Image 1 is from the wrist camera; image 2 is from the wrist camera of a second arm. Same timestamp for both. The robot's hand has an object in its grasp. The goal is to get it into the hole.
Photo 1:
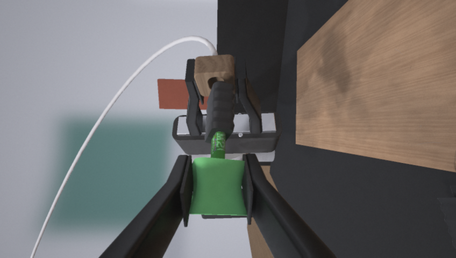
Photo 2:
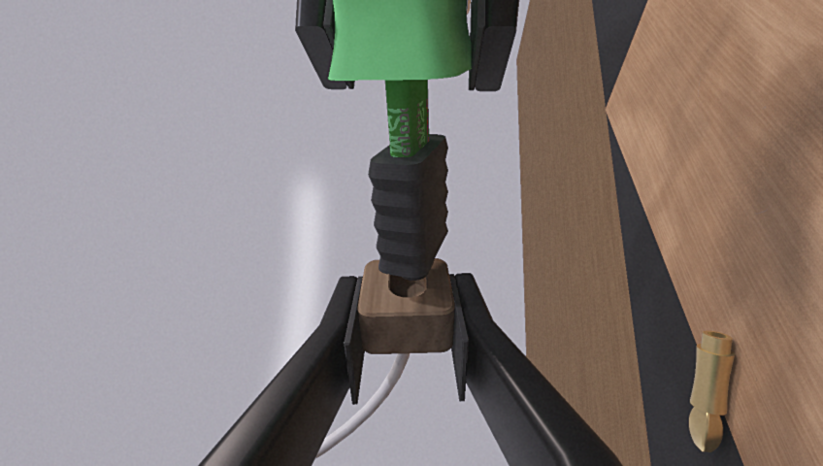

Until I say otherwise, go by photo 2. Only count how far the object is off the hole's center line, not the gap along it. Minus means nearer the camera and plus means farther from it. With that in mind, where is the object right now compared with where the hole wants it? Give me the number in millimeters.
+2 mm

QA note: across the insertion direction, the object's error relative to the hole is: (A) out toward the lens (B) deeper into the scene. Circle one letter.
B

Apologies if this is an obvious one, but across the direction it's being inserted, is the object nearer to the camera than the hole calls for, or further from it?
further

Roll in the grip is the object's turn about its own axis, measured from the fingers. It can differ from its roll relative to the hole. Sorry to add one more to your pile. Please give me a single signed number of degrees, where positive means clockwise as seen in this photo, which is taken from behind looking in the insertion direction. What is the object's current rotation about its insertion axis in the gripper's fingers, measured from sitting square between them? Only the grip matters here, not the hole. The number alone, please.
14

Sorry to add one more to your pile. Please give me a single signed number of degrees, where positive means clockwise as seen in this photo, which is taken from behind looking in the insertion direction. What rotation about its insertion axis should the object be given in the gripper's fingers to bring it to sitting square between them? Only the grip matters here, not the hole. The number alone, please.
-14

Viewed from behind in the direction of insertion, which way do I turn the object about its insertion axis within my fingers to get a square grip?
Anticlockwise

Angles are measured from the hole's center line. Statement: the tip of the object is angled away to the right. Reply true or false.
true

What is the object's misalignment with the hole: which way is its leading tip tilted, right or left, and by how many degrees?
Right, 2 degrees

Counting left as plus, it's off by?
-3 mm

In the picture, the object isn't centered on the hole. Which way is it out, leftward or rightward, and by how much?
Rightward, 3 mm

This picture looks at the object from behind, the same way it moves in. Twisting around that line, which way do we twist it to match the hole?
Counterclockwise.

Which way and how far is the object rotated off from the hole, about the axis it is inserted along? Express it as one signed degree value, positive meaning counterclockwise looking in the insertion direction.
-20°

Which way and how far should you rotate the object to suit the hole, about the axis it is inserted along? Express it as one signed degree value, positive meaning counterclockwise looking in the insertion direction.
+20°
